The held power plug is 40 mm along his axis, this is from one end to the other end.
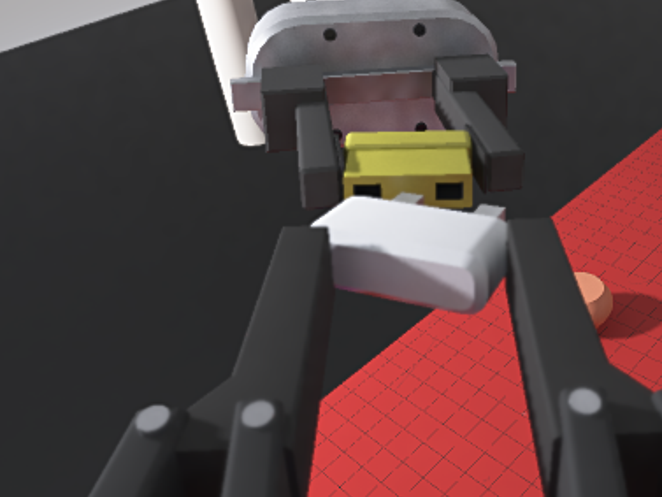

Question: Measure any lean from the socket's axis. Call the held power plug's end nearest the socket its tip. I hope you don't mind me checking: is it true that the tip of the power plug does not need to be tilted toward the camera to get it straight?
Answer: No
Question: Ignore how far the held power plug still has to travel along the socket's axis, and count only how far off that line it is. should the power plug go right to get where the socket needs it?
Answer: no
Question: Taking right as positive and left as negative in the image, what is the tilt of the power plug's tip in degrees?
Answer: 24°
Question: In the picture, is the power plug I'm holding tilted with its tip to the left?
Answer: No
